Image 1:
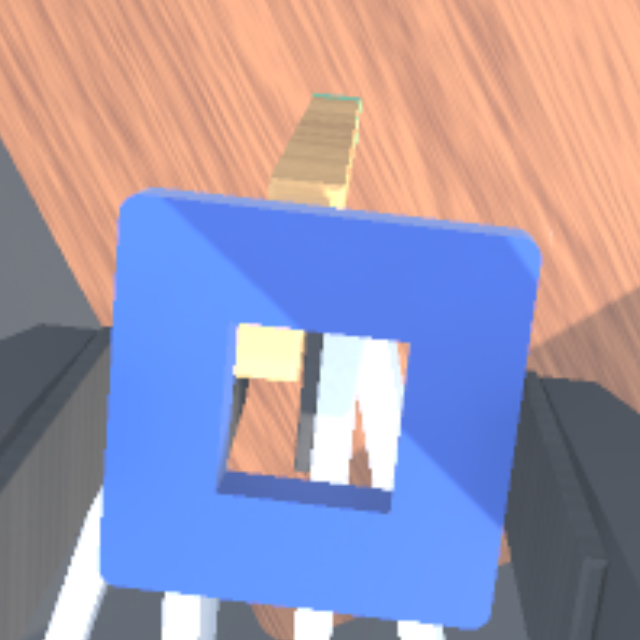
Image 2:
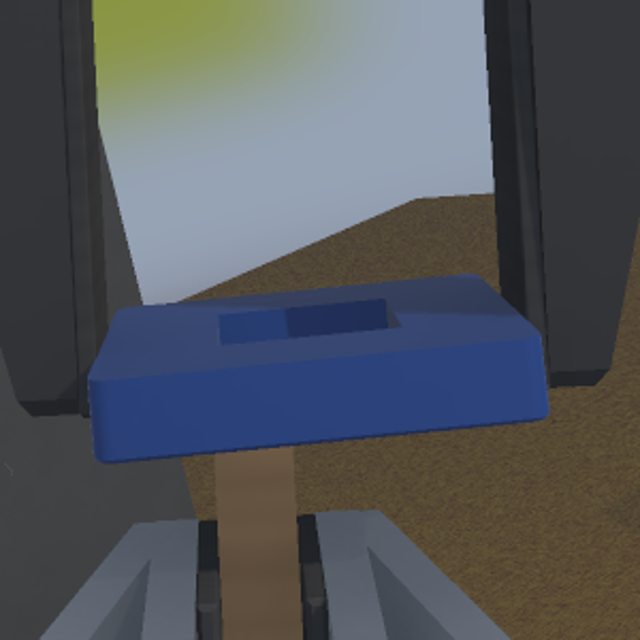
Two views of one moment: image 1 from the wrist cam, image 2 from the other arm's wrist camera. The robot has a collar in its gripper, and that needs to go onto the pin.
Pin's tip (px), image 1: [263, 344]
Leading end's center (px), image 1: [317, 400]
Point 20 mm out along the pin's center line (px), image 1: [235, 434]
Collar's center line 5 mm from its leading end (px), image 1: [311, 417]
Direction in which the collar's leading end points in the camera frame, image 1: [0.05, -0.23, 0.97]
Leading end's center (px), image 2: [312, 394]
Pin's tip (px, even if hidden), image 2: [251, 407]
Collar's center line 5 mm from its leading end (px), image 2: [306, 328]
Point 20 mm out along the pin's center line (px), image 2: [237, 154]
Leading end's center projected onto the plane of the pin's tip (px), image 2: [313, 418]
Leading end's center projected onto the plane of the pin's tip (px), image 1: [318, 392]

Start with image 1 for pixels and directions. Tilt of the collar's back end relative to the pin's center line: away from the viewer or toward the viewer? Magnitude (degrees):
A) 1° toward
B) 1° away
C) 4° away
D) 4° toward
D

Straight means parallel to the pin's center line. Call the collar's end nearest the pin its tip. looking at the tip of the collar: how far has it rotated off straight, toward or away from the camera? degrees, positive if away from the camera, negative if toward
+4°

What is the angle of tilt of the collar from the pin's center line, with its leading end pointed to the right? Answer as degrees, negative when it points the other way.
3

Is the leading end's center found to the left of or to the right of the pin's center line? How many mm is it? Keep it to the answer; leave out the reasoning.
Right, 5 mm

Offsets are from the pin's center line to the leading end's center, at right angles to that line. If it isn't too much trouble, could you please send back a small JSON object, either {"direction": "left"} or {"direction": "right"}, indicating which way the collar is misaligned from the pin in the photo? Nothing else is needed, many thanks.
{"direction": "right"}

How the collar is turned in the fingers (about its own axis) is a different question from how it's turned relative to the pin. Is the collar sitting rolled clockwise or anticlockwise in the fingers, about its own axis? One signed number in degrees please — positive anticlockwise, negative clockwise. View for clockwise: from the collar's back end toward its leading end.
0

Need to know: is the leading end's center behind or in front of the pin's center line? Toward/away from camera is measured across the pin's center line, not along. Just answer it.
Behind

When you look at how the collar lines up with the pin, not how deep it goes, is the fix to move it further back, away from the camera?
No
